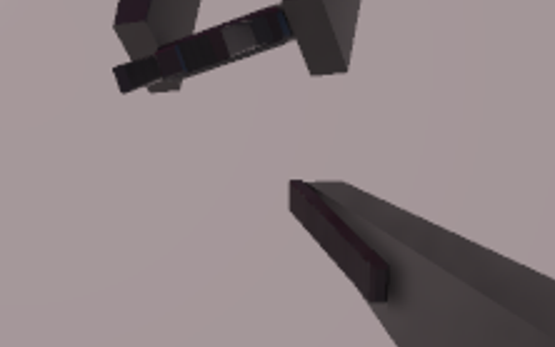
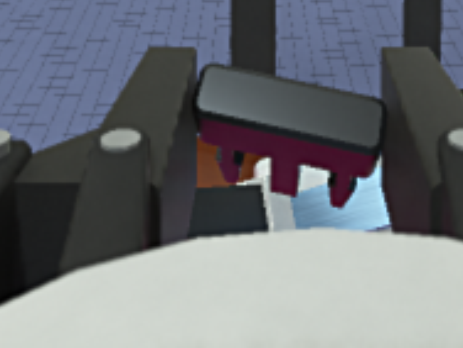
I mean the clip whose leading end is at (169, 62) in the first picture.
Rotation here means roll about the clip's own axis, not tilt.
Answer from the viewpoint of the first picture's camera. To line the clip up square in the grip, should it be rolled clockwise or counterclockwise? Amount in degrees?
clockwise, 12 degrees

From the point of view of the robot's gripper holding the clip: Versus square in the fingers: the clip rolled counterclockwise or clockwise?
clockwise
